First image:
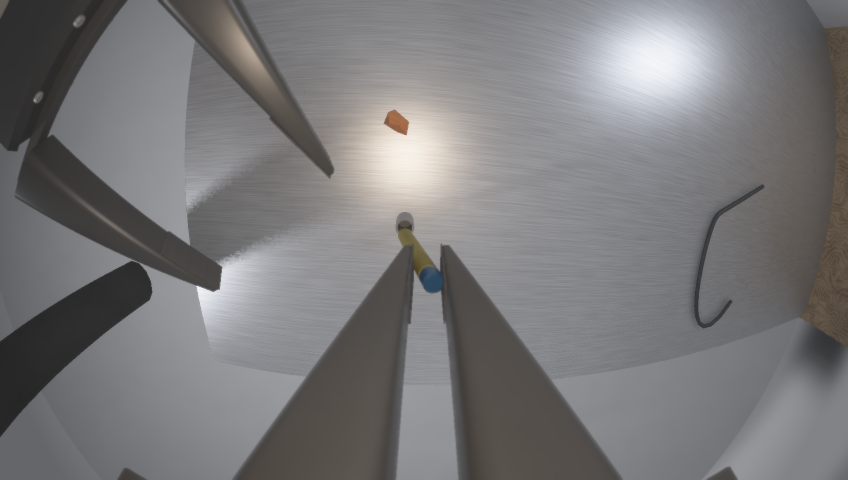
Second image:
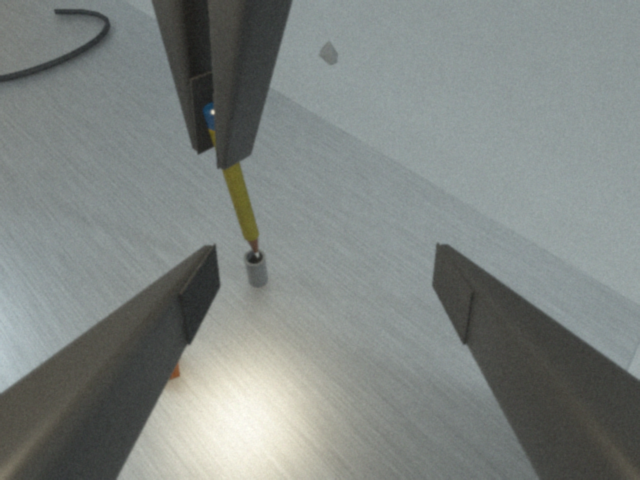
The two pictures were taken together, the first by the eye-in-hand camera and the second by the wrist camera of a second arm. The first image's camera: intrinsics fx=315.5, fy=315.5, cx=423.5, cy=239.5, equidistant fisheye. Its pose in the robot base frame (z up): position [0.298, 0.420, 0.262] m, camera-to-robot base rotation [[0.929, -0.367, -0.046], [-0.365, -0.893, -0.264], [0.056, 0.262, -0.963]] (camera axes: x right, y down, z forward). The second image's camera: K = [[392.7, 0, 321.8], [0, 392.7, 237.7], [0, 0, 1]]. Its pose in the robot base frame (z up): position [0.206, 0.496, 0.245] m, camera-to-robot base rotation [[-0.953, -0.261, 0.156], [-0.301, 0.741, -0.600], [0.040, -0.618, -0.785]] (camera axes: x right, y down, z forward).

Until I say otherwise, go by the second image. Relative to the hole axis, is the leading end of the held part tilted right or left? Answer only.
Right
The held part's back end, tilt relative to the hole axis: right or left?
Left
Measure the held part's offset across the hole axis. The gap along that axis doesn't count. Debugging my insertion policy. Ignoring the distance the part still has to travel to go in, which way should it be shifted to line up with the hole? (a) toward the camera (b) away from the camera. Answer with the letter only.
b
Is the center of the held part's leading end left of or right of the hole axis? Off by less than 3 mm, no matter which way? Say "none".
none
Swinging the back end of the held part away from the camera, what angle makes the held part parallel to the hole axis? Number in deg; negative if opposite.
-7
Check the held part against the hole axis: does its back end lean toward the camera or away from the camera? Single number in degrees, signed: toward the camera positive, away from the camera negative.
-7
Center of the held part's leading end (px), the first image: (401, 228)
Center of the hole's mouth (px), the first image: (404, 227)
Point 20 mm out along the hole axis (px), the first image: (404, 234)
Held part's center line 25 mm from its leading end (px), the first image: (406, 238)
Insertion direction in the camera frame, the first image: [-0.06, -0.26, 0.96]
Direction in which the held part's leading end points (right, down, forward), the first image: [-0.20, -0.26, 0.94]
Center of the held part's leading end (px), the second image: (257, 256)
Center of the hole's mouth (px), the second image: (254, 257)
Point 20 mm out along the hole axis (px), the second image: (251, 236)
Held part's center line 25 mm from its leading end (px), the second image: (248, 227)
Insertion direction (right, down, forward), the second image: [-0.04, 0.62, 0.78]
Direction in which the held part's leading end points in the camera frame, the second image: [0.08, 0.69, 0.72]
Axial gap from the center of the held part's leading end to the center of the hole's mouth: 2 mm
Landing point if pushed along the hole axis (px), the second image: (258, 259)
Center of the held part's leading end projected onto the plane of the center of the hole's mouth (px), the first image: (401, 228)
